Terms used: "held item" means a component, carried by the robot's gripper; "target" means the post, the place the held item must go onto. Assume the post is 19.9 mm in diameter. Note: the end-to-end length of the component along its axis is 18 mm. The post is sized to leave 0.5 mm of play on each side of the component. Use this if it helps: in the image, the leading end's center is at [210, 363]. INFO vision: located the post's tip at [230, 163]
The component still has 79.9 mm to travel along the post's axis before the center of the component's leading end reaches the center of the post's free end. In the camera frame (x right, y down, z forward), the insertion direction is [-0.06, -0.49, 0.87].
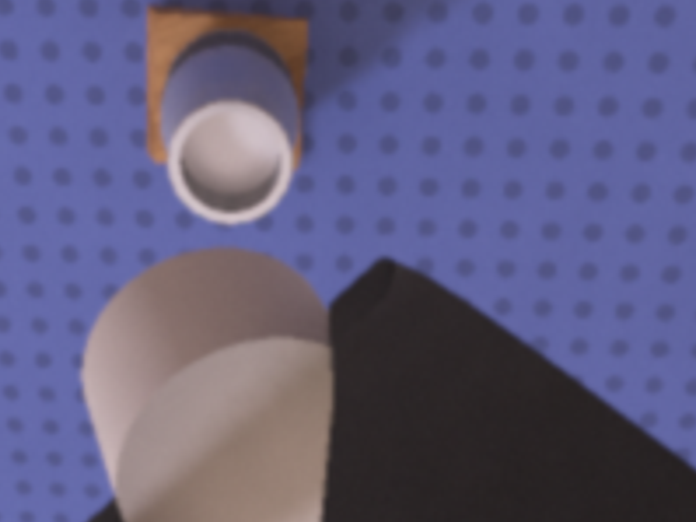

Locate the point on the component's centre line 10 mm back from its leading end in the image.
[235, 416]
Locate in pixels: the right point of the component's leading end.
[330, 348]
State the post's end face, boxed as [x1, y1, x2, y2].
[168, 100, 293, 224]
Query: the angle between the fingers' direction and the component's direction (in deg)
19°
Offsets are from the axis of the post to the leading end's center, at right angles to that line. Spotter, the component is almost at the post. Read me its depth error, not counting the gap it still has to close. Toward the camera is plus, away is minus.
+3.0 mm
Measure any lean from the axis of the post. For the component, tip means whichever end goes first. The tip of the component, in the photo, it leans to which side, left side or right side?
left
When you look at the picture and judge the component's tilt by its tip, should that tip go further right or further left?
The tip should go further right.
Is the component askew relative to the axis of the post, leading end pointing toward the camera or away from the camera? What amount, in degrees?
toward, 5°
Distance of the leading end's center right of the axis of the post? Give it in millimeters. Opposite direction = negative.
-2.5
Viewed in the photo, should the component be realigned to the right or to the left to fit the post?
Right
